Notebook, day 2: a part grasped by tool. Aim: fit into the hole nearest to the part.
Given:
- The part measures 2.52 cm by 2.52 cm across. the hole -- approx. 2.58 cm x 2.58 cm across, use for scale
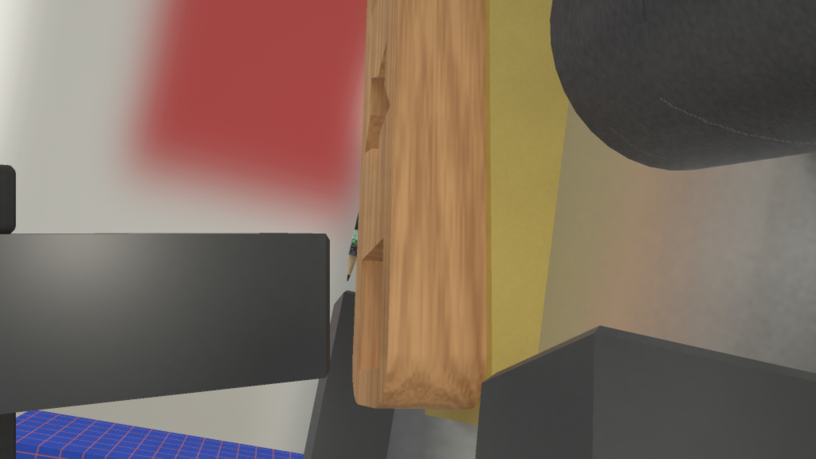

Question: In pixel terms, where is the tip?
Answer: [309, 298]
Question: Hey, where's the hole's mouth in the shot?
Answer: [369, 308]
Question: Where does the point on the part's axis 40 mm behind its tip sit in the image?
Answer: [75, 310]
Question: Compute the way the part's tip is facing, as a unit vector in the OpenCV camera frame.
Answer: [0.89, 0.00, 0.46]
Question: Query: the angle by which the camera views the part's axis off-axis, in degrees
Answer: 71°
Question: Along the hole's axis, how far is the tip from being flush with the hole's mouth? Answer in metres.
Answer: 0.0142 m
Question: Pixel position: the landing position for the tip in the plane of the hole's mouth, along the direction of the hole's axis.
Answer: [381, 302]
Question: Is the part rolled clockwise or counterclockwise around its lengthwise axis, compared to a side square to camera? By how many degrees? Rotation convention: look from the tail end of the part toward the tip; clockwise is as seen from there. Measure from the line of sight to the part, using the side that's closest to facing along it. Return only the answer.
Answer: Clockwise, 6°
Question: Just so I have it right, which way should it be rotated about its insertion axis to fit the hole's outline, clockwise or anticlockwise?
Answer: Anticlockwise
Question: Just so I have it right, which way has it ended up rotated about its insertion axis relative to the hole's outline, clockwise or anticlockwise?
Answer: Clockwise
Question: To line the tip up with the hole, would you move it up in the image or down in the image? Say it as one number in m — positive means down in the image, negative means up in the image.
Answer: 0.0014
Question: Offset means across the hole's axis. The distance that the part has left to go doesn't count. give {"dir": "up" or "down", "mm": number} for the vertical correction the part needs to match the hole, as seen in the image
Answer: {"dir": "down", "mm": 1.4}
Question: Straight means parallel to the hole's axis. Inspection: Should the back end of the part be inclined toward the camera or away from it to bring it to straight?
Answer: The back end should be inclined 14° away from the camera.
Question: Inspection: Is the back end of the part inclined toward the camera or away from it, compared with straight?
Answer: The back end is inclined 14° toward the camera.
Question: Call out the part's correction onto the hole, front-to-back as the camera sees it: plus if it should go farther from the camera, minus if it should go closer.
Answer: +12.5 mm
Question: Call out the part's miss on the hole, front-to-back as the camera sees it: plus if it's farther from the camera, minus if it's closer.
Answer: -12.5 mm
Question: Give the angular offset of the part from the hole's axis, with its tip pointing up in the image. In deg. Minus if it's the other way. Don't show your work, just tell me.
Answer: 6
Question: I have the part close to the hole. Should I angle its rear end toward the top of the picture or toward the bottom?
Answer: Top
